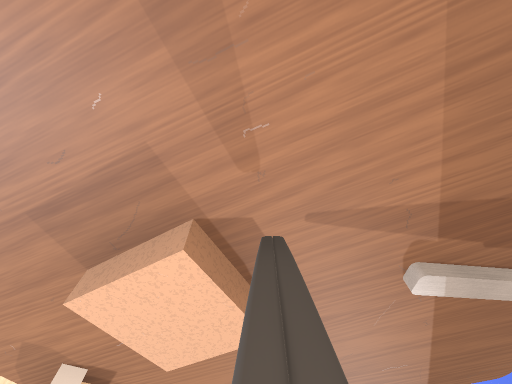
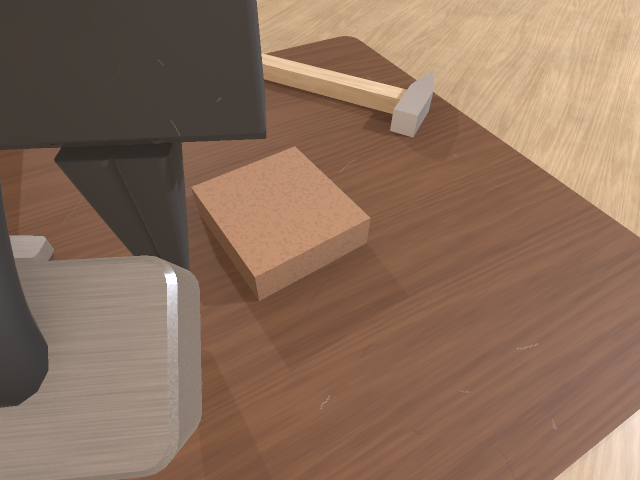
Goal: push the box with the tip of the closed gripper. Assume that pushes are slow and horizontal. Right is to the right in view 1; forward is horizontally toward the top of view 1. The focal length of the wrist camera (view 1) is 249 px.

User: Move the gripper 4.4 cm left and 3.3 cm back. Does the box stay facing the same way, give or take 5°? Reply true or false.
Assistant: false

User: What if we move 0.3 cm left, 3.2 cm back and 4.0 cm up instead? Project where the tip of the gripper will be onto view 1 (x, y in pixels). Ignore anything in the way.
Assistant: [270, 366]

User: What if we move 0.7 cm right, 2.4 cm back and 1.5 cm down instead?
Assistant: [280, 252]

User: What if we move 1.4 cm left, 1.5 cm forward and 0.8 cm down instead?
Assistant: [242, 203]
